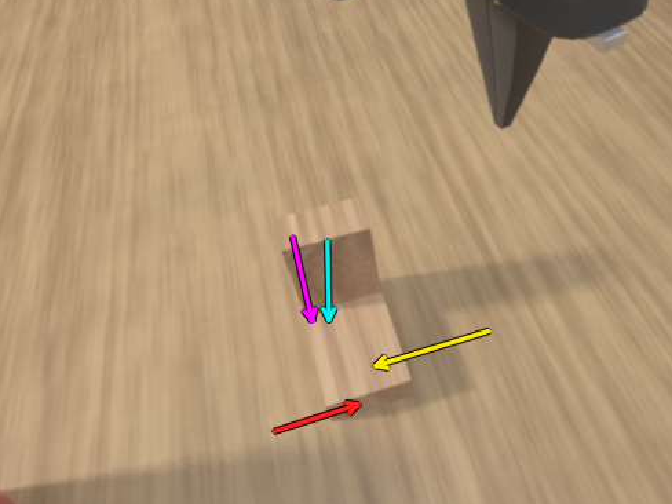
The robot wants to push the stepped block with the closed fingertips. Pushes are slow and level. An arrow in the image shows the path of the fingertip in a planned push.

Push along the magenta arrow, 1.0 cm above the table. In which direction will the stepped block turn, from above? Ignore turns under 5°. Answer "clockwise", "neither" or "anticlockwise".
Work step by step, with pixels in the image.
The push goes from [292, 237] to [312, 320].
In the image, it goes mostly down.
The center of mass is at [343, 300]. Projected to the push's height, it's at [347, 316].
The push's line passes left of the center of mass.
Pushing down, left of the center of mass, turns it counterclockwise.
Answer: anticlockwise
